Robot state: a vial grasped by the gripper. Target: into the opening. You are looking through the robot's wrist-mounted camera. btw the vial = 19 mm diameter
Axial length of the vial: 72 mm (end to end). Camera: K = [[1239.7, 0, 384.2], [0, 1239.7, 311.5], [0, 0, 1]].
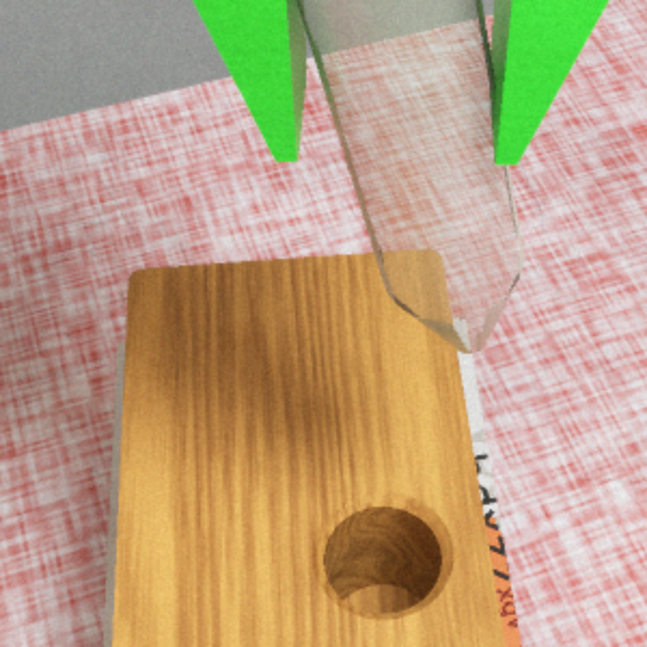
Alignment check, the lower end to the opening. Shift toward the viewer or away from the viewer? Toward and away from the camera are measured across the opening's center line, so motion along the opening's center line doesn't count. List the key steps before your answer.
Lower end at (470, 340), opening at (382, 553)
Gap along the axis ≈ 43.9 mm
Pushed straight in, it lands at (455, 494)
Its miss has a component of 63.1 px away from the viewer
Scale that way ≈ 5.3 px/mm
Offset = 63.1 / 5.3 = 11.9 mm
Answer: Toward

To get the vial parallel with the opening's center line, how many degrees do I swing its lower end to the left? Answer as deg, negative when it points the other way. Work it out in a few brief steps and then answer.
Lower end at (470, 340)
50 mm back along its center line: (407, 75)
If it were straight, that would be at (496, 72)
The difference has a component of 88.6 px to the left
At about 8.95 px/mm, that's 88.6 / 8.95 = 9.9 mm
Its upper end leans asin(9.9 / 50) = 11° that way, so its lower end points to the right
Answer: 11
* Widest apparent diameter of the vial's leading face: 33 px
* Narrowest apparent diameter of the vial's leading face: 26 px
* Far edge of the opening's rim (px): (386, 501)
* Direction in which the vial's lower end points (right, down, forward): [0.19, 0.61, 0.77]
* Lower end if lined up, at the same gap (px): (383, 405)
